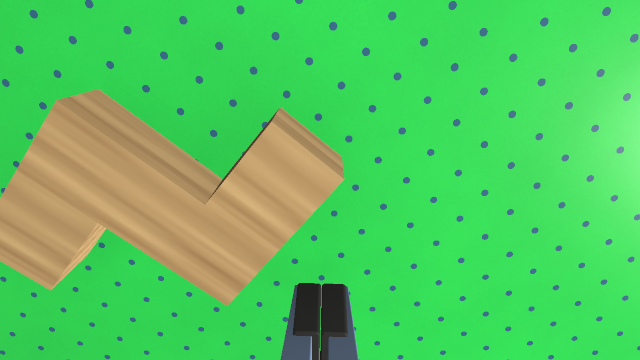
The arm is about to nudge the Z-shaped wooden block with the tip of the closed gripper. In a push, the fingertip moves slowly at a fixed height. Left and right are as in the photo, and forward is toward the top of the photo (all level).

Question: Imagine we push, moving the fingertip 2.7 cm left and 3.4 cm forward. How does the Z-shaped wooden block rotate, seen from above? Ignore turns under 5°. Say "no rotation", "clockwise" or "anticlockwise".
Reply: anticlockwise

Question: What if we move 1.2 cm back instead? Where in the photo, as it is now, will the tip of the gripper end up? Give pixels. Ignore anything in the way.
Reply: (321, 325)

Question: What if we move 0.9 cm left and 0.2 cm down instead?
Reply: (297, 297)

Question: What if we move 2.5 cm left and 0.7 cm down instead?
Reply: (256, 288)

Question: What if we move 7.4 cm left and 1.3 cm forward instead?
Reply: (118, 269)
